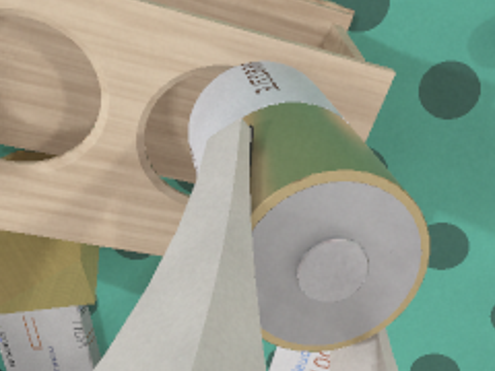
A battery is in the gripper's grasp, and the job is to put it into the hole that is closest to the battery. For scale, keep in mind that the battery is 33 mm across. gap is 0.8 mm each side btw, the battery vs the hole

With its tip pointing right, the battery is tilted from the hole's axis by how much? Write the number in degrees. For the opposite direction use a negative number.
-4
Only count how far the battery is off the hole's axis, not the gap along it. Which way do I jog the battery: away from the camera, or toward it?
away
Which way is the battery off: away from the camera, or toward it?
toward
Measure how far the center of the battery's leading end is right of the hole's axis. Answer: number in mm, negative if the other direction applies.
9.6
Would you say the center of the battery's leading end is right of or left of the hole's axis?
right
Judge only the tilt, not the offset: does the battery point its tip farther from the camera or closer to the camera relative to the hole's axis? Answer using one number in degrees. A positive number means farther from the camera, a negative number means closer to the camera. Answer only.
6
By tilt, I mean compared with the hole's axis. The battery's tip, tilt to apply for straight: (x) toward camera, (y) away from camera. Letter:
x
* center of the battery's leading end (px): [260, 131]
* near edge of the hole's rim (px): [201, 75]
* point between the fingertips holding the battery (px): [294, 197]
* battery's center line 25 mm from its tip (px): [283, 175]
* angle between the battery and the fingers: 19°
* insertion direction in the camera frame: [-0.18, -0.55, 0.81]
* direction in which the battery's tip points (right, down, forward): [-0.23, -0.45, 0.87]
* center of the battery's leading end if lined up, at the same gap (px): [220, 146]
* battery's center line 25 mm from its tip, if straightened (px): [277, 188]
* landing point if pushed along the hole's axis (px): [258, 127]
